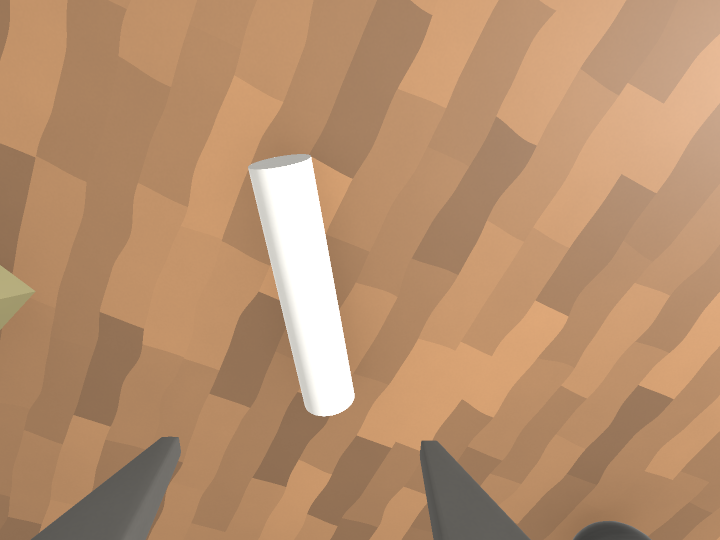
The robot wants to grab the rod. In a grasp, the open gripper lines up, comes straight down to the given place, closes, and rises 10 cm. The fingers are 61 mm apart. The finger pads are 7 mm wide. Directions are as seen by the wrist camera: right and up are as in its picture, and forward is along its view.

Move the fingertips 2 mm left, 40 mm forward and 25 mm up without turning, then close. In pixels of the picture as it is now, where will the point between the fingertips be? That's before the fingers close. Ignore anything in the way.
(309, 328)

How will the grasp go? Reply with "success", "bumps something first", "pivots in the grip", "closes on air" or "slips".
slips
